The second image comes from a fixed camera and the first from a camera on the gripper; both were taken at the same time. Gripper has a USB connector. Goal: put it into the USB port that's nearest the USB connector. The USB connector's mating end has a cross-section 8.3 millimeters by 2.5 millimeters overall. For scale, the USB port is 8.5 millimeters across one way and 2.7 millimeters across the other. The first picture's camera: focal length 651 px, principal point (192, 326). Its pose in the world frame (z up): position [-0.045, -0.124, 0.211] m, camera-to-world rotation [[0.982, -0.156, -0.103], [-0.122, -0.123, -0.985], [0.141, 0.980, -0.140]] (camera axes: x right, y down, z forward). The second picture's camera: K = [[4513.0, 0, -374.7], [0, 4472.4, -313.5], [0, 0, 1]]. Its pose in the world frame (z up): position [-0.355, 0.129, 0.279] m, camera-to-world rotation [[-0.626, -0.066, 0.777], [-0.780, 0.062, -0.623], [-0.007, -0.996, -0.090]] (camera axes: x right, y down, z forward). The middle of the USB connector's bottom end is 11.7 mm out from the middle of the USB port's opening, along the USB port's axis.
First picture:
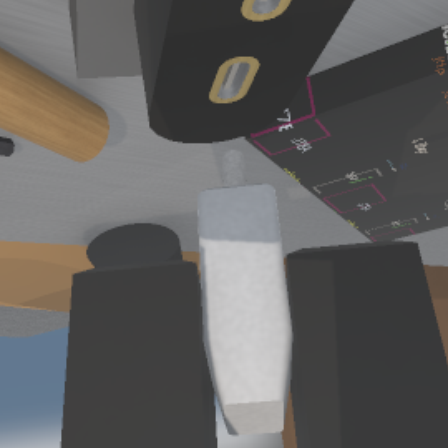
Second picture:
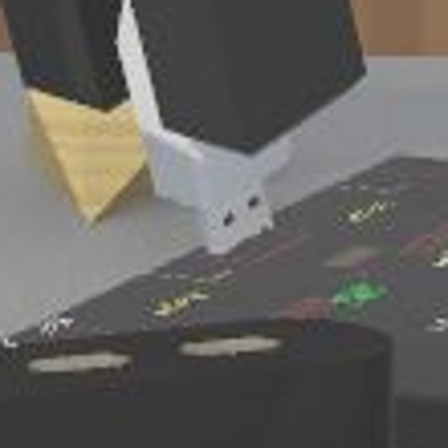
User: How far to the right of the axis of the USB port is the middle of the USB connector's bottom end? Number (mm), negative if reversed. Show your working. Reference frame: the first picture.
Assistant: Tip at (234, 173), USB port at (233, 81)
Gap along the axis ≈ 11.7 mm
Pushed straight in, it lands at (219, 81)
Its miss has a component of 13.5 px to the left
Scale that way ≈ 8.26 px/mm
Offset = 13.5 / 8.26 = 1.6 mm
Answer: -1.6

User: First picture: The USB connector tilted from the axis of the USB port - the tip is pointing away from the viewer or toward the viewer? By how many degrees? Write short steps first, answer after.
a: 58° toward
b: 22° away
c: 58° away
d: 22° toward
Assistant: If it were straight, the USB connector would be seen about 70° from end-on
It's seen about 48° from end-on
Its tail end leans 70 - 48 = 22° toward the viewer, so its tip points away from the viewer
Answer: b

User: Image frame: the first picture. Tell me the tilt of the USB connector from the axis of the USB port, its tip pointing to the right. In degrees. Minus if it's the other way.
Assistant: 3

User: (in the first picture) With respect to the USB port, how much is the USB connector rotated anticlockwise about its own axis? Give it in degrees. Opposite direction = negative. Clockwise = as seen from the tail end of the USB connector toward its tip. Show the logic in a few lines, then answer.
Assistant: Across its tip, its midline runs from (223, 174) to (244, 172)
Matched to the USB port, that would run from (223, 172) to (244, 174)
So it's rolled about 14° anticlockwise
Answer: 14
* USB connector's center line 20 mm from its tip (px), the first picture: (246, 319)
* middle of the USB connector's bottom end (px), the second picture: (239, 236)
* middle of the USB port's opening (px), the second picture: (230, 346)
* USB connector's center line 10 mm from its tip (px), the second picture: (218, 151)
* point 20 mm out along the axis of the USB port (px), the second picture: (231, 152)
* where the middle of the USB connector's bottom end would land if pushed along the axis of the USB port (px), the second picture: (238, 349)
